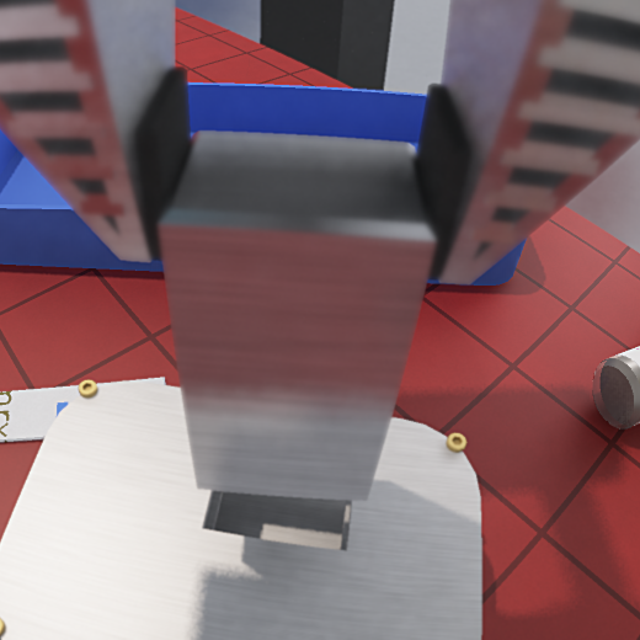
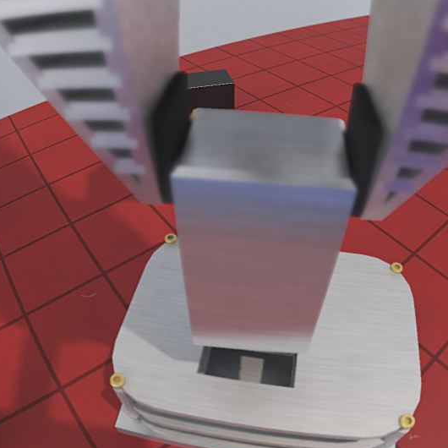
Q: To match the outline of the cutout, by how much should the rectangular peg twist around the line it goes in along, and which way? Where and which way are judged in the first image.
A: Clockwise, 4.7°.

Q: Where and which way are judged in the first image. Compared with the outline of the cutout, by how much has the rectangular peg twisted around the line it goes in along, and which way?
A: Anticlockwise, 4.7°.

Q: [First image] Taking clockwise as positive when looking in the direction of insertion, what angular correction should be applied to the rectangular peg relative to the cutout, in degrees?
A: 4.7°

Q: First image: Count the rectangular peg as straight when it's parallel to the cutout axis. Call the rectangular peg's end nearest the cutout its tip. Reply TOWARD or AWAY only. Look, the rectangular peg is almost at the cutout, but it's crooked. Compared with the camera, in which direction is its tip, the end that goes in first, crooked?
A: TOWARD
